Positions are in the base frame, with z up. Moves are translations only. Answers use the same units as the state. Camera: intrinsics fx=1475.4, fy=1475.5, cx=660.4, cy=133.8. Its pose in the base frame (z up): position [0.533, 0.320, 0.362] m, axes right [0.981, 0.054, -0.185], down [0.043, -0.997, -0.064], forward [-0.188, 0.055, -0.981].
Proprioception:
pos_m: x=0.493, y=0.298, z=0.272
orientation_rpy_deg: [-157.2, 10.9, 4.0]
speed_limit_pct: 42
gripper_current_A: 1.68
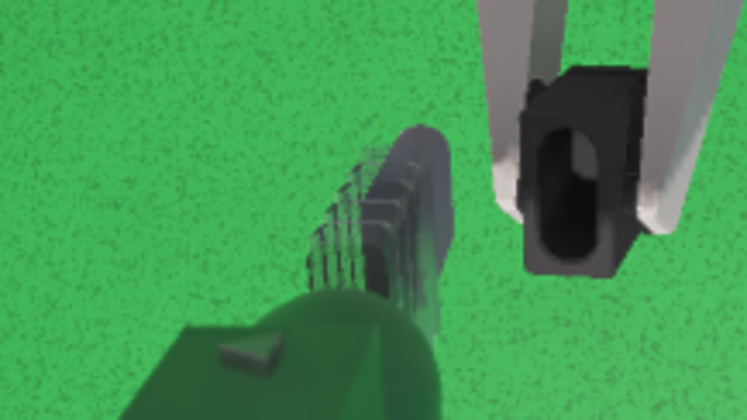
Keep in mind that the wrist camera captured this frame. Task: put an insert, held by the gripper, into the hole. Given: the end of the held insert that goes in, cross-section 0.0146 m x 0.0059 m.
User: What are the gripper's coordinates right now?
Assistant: x=0.493, y=0.298, z=0.272
